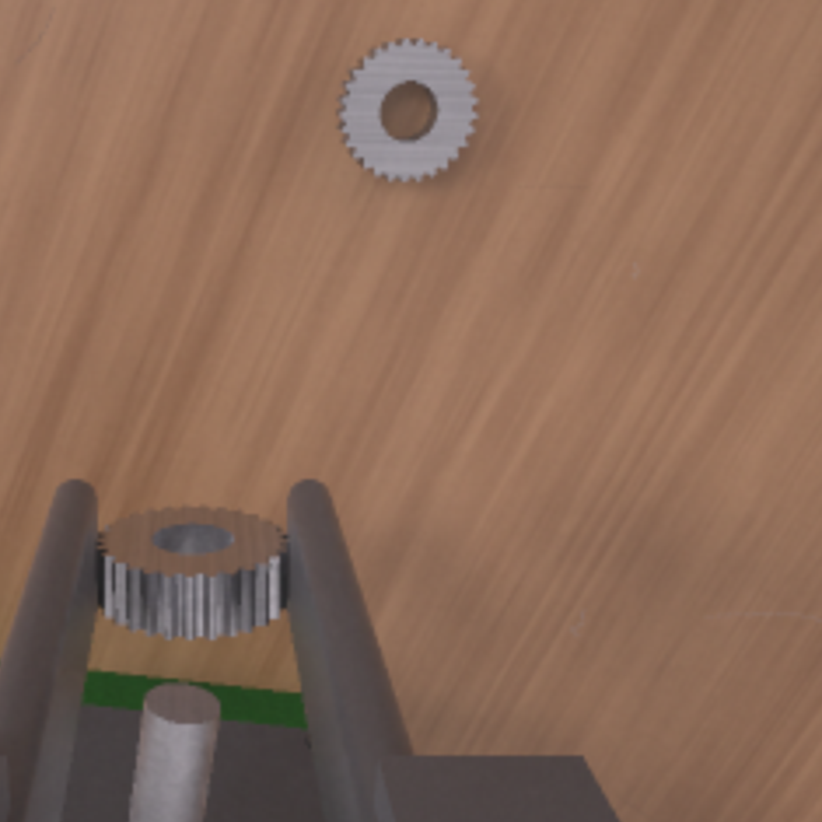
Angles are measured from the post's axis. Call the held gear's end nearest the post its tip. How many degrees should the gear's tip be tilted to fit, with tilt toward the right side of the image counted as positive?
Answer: -7°

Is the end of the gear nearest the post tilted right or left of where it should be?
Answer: right

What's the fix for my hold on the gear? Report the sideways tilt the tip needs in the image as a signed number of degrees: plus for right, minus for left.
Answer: -7°

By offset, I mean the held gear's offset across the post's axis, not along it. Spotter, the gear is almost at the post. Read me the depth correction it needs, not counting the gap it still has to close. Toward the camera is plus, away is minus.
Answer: +10.7 mm
